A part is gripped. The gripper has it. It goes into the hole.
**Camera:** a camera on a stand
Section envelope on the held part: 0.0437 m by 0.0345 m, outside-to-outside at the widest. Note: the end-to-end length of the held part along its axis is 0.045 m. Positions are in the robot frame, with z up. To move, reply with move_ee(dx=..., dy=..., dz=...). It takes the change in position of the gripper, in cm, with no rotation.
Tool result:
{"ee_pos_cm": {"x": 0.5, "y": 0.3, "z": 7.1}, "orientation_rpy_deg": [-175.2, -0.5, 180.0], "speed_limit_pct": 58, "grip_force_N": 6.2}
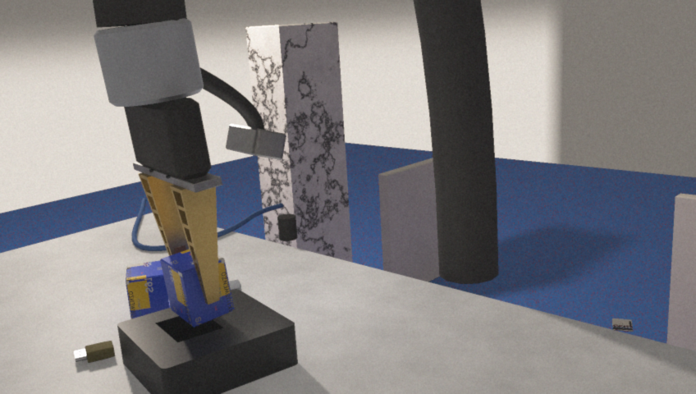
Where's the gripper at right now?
{"x": 0.5, "y": 0.3, "z": 7.1}
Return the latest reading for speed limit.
58%
